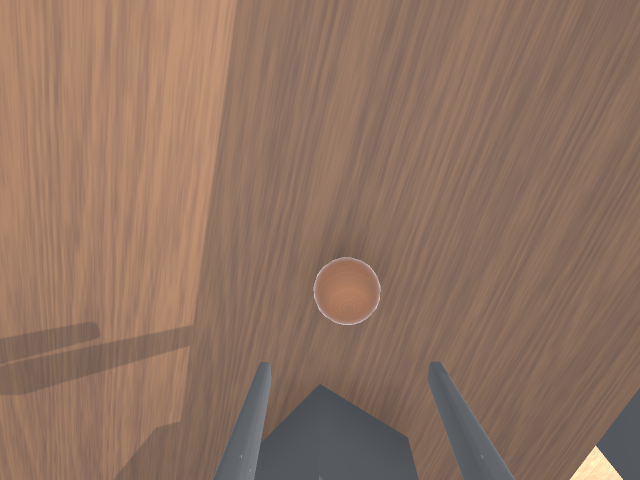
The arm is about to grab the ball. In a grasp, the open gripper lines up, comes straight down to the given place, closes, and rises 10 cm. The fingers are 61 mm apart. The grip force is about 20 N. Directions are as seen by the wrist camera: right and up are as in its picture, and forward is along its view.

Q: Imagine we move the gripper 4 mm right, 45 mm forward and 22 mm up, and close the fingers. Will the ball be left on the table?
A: No

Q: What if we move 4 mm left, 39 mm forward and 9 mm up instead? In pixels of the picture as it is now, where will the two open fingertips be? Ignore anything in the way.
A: [273, 323] and [395, 323]

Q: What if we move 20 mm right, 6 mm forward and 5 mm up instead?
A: [323, 351] and [473, 351]

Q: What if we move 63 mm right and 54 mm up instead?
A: [431, 231] and [590, 230]

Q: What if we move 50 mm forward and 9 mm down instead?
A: [284, 351] and [398, 351]

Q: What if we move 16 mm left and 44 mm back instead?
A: [184, 435] and [418, 435]

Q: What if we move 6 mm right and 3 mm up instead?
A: [285, 362] and [442, 362]
